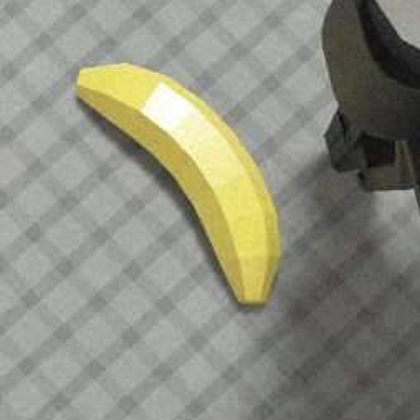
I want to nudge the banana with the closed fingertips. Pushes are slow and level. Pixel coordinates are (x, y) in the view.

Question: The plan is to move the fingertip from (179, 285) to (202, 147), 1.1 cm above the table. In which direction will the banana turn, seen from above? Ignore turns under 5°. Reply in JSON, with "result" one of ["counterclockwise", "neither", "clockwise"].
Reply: {"result": "counterclockwise"}
